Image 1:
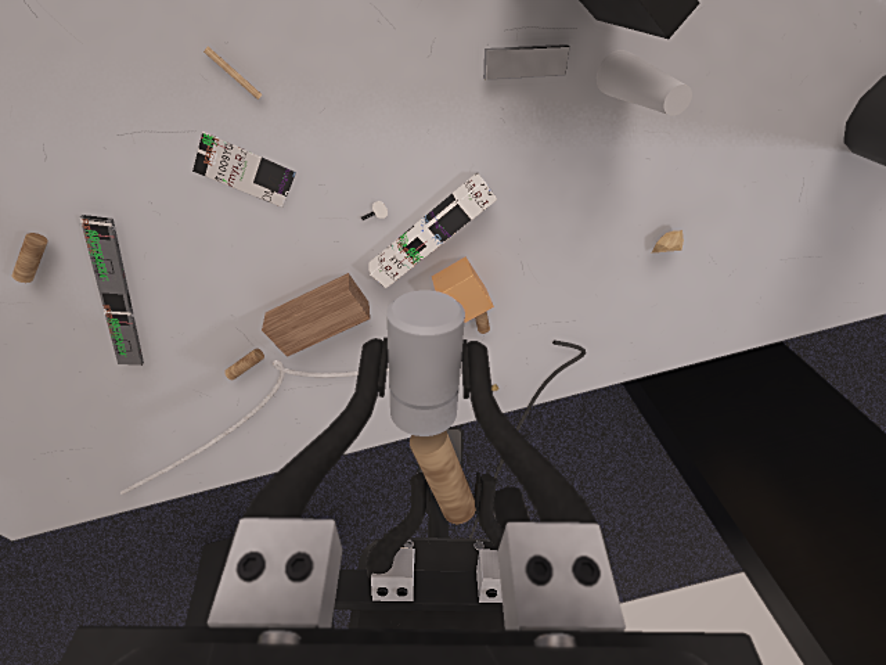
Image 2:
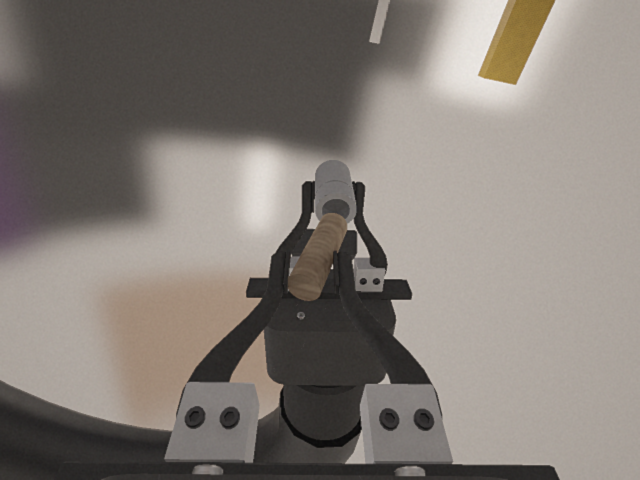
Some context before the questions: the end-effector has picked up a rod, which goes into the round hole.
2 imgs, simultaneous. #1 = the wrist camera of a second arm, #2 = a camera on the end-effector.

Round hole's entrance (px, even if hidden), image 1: (423, 411)
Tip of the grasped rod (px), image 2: (333, 225)
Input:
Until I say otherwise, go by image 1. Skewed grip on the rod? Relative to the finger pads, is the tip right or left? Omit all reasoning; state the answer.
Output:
Left
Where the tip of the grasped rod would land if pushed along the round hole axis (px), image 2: (332, 208)
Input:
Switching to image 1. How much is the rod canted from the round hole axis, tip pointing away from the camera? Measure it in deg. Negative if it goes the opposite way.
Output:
-1
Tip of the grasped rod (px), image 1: (428, 438)
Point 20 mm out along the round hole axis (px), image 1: (422, 454)
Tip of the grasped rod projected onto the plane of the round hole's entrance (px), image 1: (429, 408)
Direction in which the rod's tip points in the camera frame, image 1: [-0.28, -0.79, -0.55]
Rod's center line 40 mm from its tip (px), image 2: (303, 287)
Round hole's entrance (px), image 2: (335, 210)
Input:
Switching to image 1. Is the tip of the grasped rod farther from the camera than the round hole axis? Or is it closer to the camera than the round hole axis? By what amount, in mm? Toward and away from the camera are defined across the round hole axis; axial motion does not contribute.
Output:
Farther, 1.4 mm
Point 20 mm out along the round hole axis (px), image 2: (338, 236)
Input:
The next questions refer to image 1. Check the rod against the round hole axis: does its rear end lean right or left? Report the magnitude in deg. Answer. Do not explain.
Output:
Right, 18 degrees
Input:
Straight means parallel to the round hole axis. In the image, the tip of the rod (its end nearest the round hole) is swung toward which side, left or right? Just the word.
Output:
left
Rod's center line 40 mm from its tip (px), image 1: (459, 507)
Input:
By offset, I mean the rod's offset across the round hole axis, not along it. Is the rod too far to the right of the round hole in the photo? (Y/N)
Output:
Y
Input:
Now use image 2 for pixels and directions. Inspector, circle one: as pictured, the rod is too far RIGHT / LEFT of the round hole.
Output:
Left
